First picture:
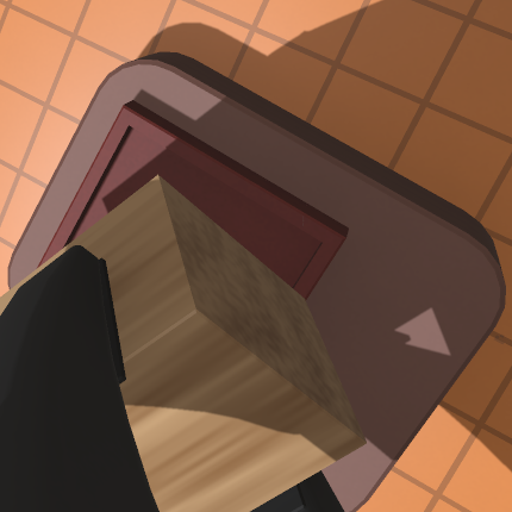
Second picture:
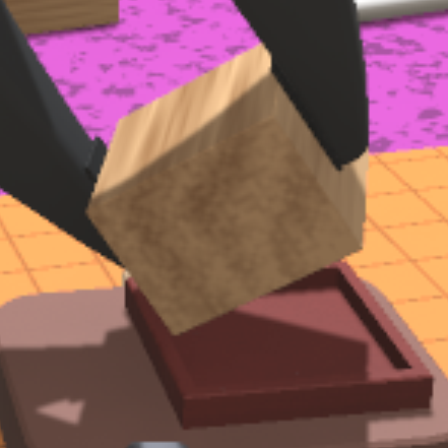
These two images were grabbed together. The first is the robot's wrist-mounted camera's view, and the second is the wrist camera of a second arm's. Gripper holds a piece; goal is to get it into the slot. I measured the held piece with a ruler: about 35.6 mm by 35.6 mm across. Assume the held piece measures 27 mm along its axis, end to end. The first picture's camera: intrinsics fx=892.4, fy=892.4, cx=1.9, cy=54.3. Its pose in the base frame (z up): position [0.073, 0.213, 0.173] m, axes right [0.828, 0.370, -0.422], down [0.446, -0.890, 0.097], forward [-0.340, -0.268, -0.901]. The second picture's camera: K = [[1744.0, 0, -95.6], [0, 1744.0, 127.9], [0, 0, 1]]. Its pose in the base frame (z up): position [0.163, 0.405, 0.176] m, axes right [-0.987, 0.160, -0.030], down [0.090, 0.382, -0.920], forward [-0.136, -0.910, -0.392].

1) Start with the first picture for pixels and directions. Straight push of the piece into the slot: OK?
Not yet. Tilt the piece's back end 23.9° left and 23.0° up in the image, pivoting on its leading end. Twist it 22.2° counterclockwise, as seen from its back end. Then slide it straight in.
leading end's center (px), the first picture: (146, 301)
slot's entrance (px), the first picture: (171, 268)
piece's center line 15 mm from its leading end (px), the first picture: (163, 376)
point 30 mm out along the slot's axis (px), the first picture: (119, 333)
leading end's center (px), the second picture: (274, 241)
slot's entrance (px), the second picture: (271, 323)
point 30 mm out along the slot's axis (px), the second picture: (280, 168)
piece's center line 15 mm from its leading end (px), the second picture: (228, 173)
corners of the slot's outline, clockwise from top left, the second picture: (142, 282), (337, 266), (412, 368), (195, 387)
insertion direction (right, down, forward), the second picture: [0.03, 0.92, 0.39]
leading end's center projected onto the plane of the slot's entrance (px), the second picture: (270, 323)
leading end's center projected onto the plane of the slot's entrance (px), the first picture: (171, 269)
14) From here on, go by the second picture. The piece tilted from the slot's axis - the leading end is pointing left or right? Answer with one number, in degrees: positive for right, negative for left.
34.2
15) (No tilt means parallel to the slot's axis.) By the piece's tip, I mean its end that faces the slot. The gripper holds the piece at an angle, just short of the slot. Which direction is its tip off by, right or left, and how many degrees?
Right, 34.2 degrees
